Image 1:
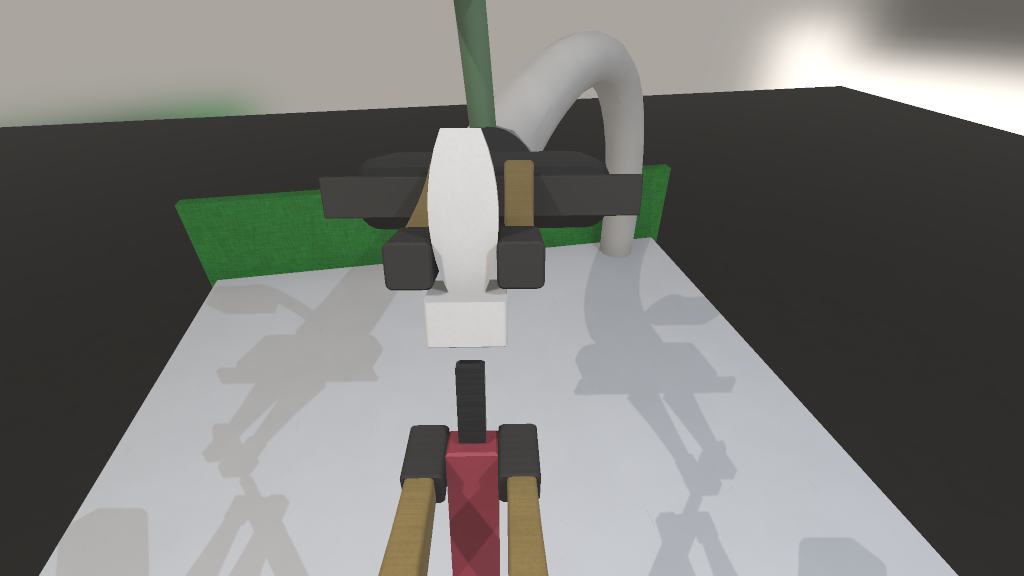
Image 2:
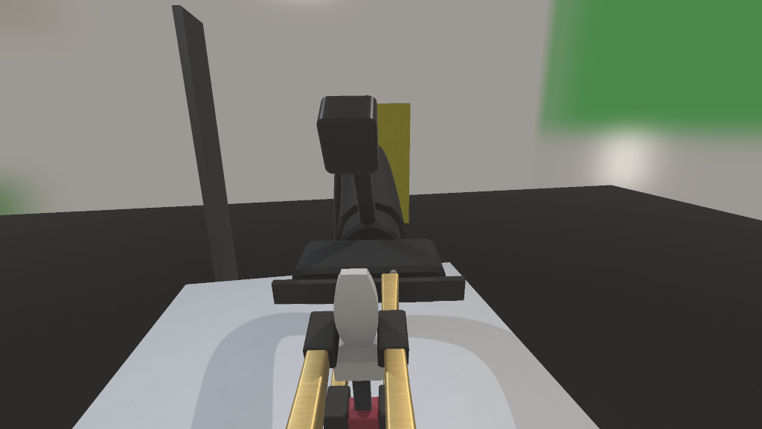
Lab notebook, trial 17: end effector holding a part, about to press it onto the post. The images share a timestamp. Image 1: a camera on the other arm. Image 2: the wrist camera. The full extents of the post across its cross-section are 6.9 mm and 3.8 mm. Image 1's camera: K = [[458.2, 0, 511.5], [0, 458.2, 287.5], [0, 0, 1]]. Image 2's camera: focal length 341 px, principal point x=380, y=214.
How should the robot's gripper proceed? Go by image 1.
It's lined up and straight, so push it straight on.
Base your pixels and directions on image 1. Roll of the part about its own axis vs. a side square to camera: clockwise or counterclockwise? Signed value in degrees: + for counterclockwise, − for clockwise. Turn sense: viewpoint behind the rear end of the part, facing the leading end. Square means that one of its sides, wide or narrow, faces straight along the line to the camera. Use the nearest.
-4.8
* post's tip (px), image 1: x=470, y=361
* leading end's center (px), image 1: x=469, y=333
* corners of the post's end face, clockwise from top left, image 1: x=459, y=360, x=480, y=359, x=480, y=363, x=459, y=363
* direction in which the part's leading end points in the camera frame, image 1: [0.01, 0.94, 0.34]
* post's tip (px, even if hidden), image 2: x=361, y=374
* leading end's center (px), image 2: x=360, y=363
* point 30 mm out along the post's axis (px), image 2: x=357, y=321
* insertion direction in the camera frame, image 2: [0.01, 0.85, 0.52]
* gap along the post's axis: 7.4 mm
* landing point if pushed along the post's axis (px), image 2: x=361, y=374
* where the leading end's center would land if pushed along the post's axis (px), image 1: x=470, y=361
